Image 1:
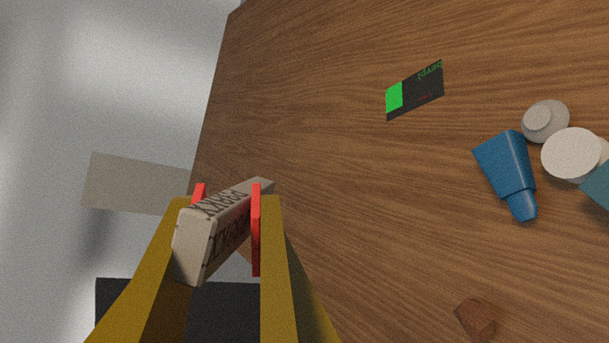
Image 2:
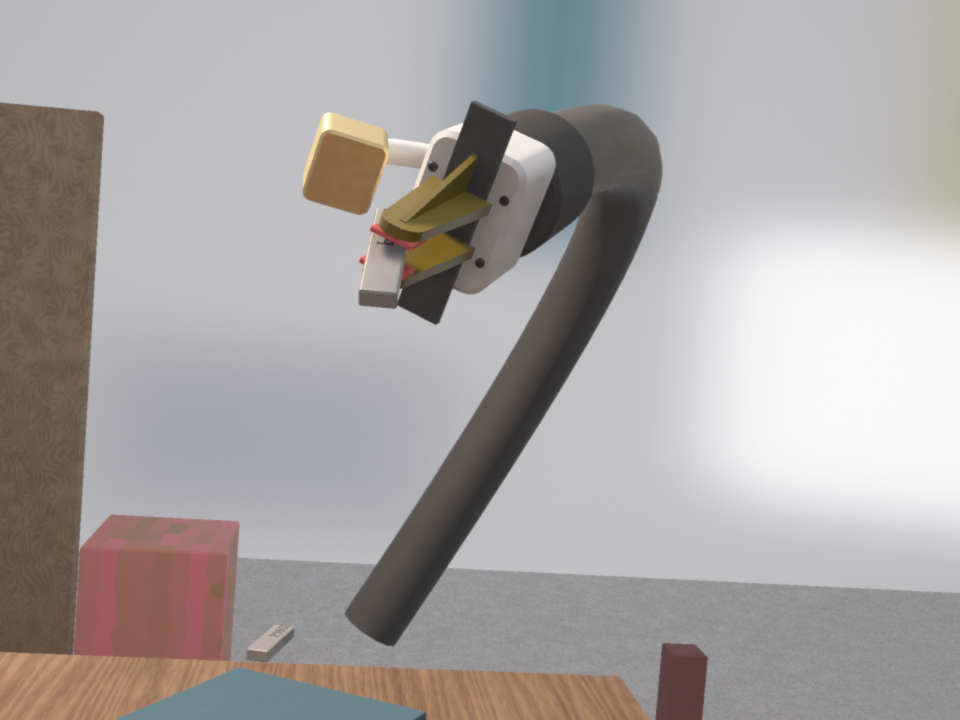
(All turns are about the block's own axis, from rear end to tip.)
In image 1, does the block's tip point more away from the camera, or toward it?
Away
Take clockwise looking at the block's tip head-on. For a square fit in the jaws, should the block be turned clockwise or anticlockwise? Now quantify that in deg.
Clockwise, 16°
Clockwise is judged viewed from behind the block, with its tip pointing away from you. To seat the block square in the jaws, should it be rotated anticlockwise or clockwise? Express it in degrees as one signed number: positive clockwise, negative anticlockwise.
-16
